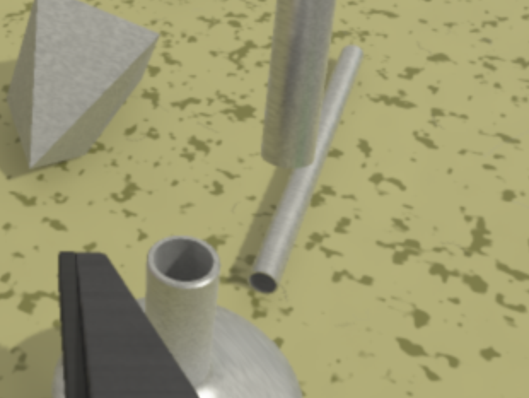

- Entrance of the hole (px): (183, 259)
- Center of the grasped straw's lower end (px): (287, 155)
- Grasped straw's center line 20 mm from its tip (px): (301, 41)
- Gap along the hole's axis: 28.3 mm
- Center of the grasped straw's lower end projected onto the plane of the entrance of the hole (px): (268, 274)
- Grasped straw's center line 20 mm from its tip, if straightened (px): (303, 51)

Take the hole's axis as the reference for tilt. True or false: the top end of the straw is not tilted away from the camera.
False

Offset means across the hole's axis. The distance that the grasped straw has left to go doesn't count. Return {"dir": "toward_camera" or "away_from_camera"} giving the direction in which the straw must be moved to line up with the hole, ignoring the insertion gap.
{"dir": "away_from_camera"}

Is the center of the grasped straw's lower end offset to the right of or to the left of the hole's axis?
Right

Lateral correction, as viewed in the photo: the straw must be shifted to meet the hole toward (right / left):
Left
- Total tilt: 10 degrees
